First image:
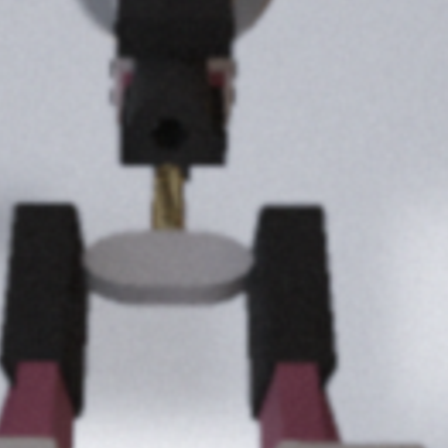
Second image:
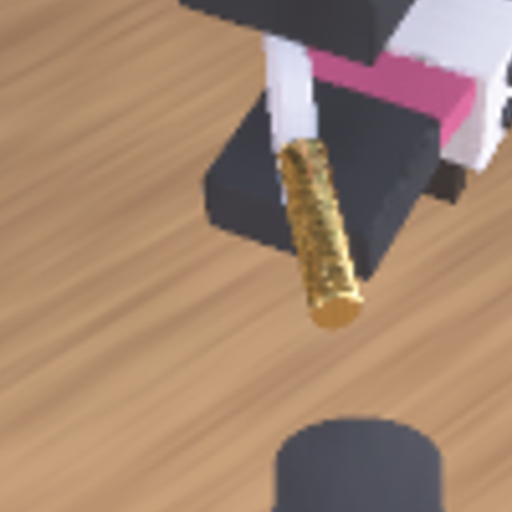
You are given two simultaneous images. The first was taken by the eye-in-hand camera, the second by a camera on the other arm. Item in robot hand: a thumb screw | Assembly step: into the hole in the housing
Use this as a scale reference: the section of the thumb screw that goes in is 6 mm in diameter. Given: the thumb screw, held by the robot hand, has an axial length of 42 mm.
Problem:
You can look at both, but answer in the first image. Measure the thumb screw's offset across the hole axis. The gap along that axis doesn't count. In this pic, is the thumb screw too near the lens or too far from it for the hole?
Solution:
Too near
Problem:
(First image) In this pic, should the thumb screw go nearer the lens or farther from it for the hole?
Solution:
Farther
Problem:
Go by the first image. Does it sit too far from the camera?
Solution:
No.
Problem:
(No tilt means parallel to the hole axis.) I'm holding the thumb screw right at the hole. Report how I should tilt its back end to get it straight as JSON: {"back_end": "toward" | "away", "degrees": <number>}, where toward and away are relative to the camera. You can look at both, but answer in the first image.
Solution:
{"back_end": "away", "degrees": 11}
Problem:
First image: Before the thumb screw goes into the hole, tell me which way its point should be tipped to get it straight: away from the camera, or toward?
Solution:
Toward
